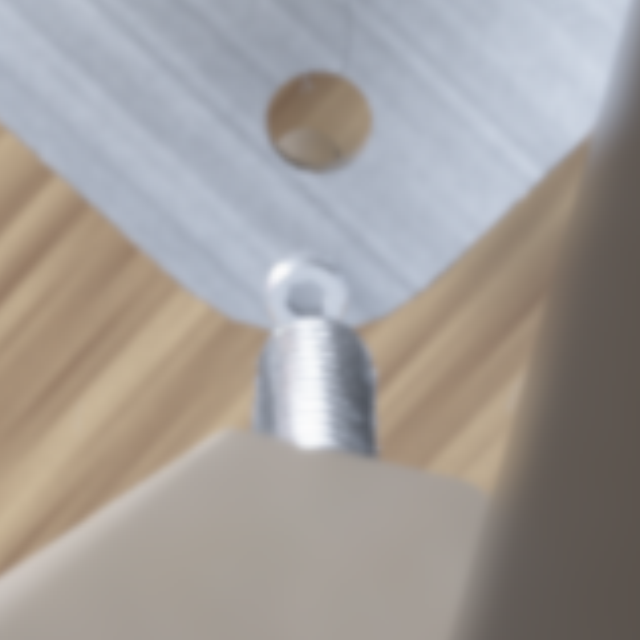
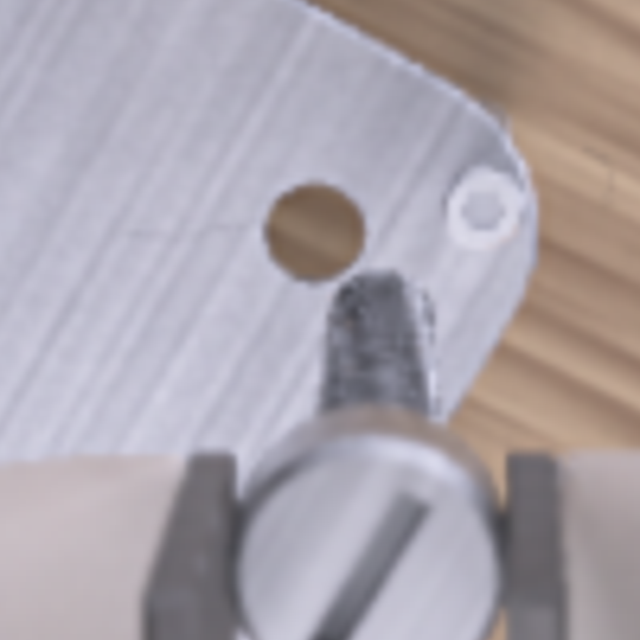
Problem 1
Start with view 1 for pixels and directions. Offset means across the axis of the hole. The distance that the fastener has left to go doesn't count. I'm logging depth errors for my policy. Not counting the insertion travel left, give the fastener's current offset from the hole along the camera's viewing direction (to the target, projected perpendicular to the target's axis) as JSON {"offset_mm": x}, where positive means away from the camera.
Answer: {"offset_mm": 4.9}
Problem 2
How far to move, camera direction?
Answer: 4.9 mm toward the camera.
